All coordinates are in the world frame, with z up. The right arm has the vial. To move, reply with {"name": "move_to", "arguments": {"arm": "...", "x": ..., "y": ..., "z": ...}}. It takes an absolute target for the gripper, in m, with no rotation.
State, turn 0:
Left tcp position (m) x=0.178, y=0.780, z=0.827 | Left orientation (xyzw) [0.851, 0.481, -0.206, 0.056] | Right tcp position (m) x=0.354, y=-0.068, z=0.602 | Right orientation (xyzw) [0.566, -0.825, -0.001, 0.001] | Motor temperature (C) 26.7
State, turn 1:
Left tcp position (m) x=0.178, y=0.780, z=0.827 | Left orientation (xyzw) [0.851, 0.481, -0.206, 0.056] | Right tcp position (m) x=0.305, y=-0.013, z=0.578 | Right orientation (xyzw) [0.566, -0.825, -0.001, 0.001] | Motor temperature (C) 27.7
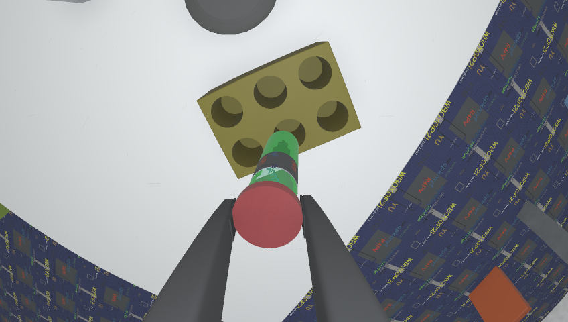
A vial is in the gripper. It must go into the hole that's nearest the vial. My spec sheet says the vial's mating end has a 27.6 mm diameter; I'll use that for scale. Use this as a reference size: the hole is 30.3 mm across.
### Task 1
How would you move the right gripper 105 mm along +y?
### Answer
{"name": "move_to", "arguments": {"arm": "right", "x": 0.305, "y": 0.092, "z": 0.578}}
